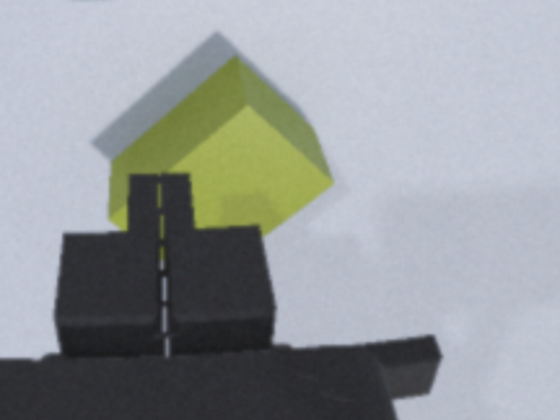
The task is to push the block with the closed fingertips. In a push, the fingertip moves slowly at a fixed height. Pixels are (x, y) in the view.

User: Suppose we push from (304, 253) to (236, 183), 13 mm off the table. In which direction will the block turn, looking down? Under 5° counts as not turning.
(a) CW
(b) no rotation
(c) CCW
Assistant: b
